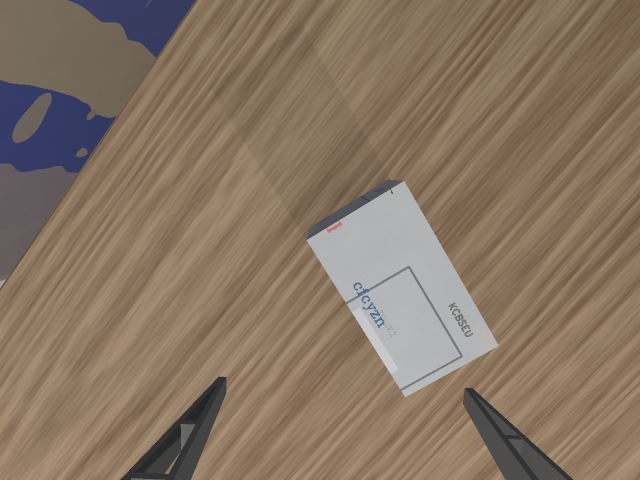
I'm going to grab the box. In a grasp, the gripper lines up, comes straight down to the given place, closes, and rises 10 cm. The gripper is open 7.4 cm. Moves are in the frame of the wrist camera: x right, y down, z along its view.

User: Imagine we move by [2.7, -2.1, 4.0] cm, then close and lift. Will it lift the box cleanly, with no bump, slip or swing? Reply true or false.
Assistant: false
